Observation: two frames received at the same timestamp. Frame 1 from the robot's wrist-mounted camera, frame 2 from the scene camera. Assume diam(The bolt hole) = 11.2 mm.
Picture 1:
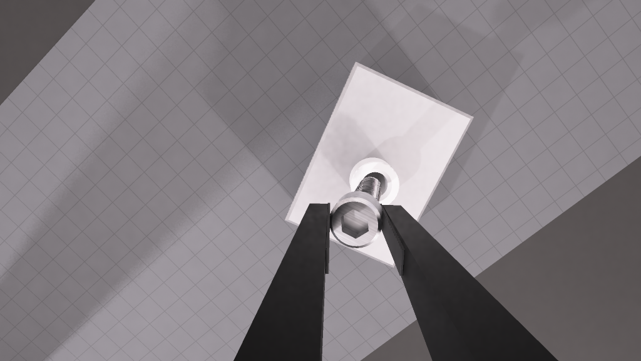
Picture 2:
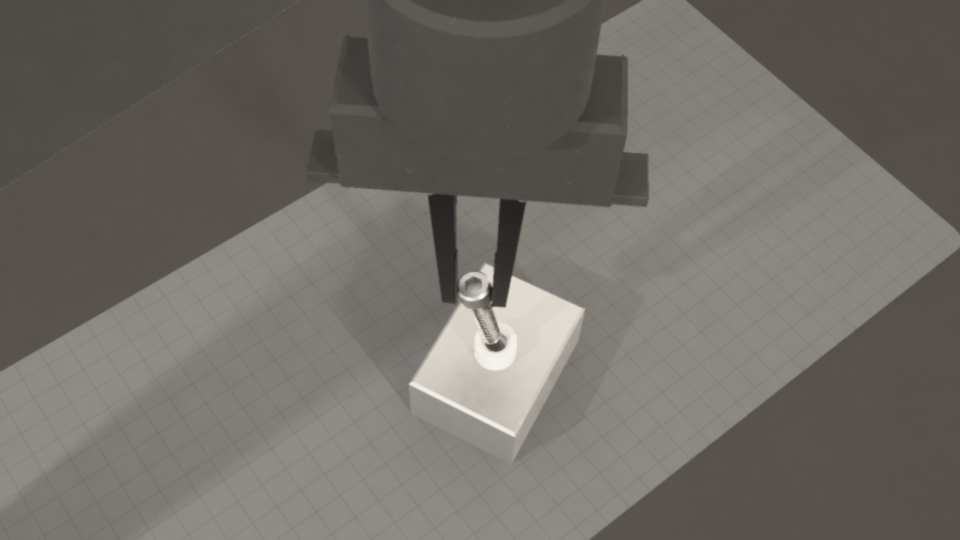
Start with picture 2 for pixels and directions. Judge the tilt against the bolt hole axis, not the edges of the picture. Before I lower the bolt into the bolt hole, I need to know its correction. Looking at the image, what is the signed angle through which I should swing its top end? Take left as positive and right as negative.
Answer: -11.2°
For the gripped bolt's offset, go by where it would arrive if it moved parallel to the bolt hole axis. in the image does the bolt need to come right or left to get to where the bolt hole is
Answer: right
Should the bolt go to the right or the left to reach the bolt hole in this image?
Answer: The right
